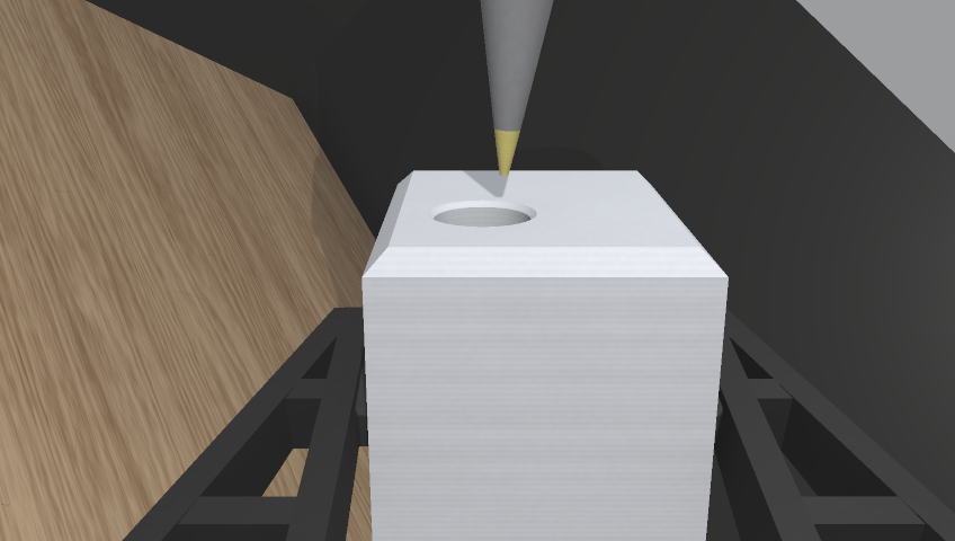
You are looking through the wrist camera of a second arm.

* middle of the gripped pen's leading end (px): (503, 174)
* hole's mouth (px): (482, 212)
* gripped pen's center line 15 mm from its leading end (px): (513, 40)
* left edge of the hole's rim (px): (433, 212)
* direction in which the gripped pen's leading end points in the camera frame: [-0.06, 0.94, 0.34]
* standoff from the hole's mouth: 3.3 mm
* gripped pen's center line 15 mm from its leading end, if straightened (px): (505, 39)
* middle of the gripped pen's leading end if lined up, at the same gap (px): (482, 183)
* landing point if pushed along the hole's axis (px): (503, 203)
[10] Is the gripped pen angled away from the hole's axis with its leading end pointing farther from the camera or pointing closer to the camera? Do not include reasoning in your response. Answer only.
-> farther
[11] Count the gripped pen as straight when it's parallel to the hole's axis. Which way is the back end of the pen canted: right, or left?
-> It's canted right.
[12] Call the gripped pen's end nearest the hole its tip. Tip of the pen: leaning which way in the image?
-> Left
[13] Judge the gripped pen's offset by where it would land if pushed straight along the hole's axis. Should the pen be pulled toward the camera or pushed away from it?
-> pulled
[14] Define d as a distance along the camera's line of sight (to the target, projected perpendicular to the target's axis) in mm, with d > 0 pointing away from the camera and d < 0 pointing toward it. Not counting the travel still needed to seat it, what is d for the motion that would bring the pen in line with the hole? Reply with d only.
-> -4.6
